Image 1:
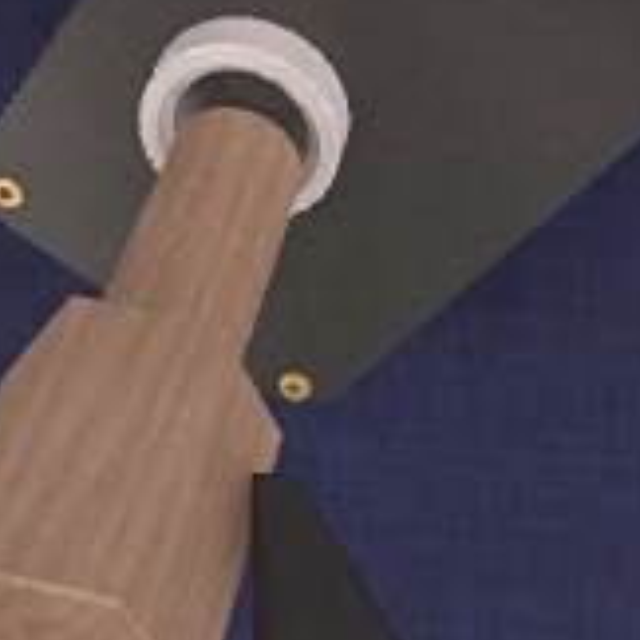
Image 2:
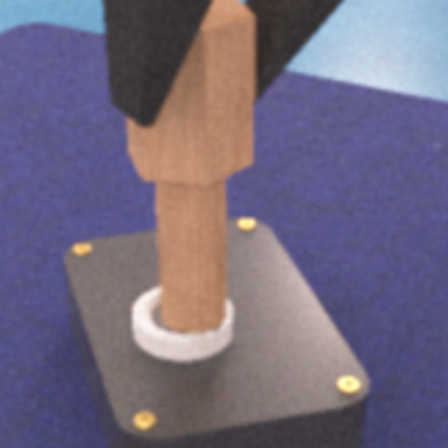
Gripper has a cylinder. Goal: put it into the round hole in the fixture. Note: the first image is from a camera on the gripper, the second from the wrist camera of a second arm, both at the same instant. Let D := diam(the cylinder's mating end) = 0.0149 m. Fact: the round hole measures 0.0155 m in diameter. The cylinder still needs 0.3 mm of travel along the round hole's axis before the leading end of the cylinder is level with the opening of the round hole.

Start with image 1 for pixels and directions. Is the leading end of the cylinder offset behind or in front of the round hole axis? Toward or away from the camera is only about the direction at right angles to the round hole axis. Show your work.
Image 1: tip at (236, 166), round hole at (237, 139)
Image 2: tip at (193, 314), round hole at (183, 310)
Let g be the gap along the axis, d the offset away from image 1's camera, and s the offset to the right in image 1
s ≈ 0.9 mm
In image 1 it looks 2.7 mm out along the axis: 0.6 g + 0.8 d = 2.7
In image 2 it looks -1.1 mm out along the axis: 0.83 g - 0.49 d + 0.28 s = -1.1
Solving: g = 0.3 mm, d = 3.2 mm
Answer: Behind
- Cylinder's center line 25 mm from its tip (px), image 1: (180, 308)
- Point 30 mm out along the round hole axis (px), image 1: (167, 317)
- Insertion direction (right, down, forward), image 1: [0.21, -0.72, 0.66]
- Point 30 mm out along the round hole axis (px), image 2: (180, 194)
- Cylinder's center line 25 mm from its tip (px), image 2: (191, 217)
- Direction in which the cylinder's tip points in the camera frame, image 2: [0.07, 0.83, 0.55]
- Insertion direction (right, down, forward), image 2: [0.06, 0.83, 0.56]
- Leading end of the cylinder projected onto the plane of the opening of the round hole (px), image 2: (193, 315)
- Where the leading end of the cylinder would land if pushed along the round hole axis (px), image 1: (237, 164)
